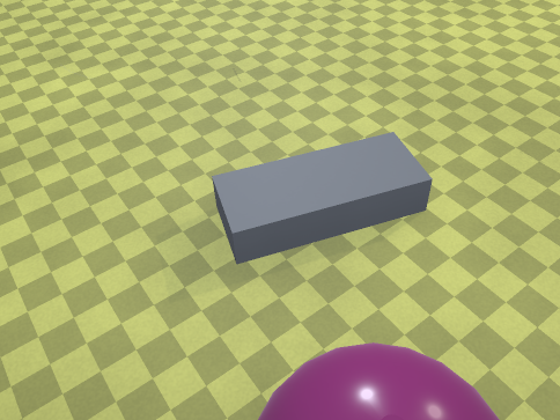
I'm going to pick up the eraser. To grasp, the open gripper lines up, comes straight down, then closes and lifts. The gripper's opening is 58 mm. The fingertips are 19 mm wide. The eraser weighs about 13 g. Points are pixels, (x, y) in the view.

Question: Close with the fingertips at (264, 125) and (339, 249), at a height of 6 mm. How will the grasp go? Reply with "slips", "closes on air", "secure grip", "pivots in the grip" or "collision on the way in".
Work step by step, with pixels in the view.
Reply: Way in: clear.
The fingers overlap it by 7 mm from their tips.
Width at the pads: 22 mm
Once gripped, the pads press on it head-on.
Weight: about 13 g
Center of mass: (320, 193), 4 mm horizontally from the middle of where it's gripped
The pads can hold that.
Answer: secure grip
